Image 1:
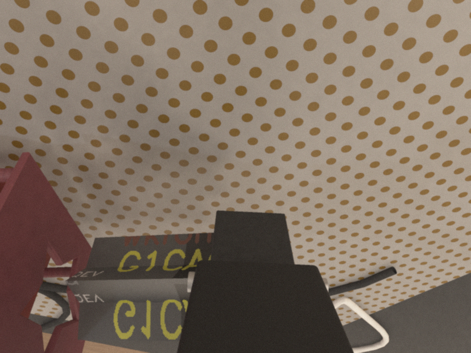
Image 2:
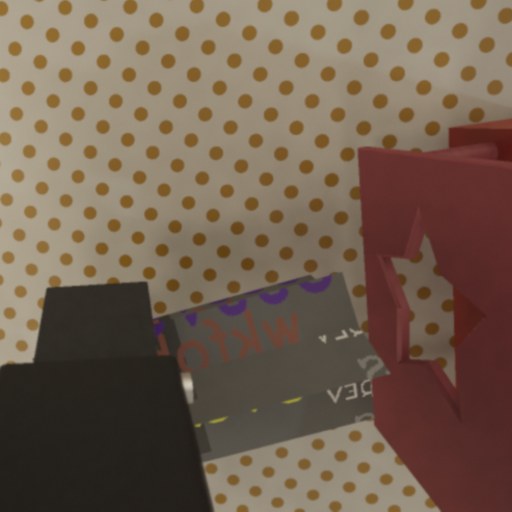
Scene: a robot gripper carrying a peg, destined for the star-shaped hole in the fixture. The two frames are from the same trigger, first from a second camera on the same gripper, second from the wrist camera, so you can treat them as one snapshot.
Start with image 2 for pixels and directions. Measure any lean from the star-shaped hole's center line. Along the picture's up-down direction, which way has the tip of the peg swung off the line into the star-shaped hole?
Upward
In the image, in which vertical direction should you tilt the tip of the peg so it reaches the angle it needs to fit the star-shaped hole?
Down
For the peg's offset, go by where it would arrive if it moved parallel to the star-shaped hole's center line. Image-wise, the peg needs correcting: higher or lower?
Higher
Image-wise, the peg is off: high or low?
Low
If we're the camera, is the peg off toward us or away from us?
away from us
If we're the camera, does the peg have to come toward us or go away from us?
toward us
